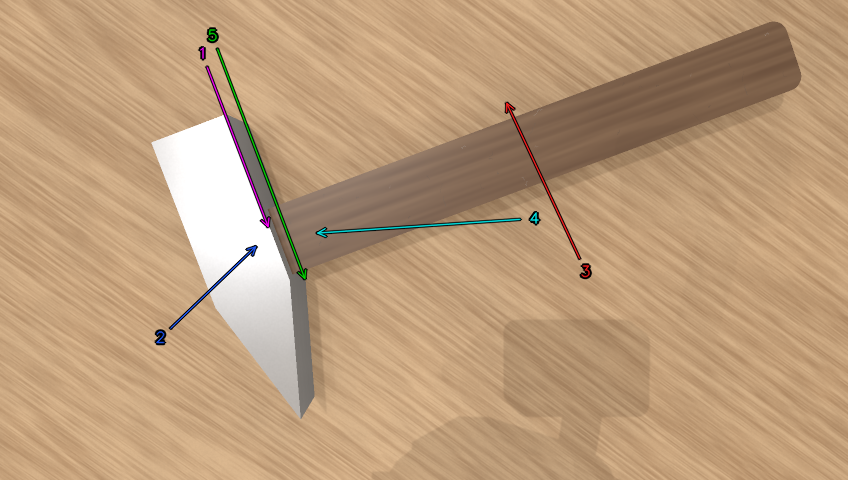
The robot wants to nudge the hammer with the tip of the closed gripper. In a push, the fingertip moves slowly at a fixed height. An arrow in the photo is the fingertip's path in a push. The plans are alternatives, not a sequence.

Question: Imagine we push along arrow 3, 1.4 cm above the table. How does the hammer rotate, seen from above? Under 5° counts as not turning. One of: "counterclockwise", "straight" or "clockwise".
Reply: counterclockwise

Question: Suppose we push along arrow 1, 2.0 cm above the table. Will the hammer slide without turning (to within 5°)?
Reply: Yes.

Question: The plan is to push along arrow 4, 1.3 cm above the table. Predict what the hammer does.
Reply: It slides, and turns counterclockwise by about 20° (seen from above).
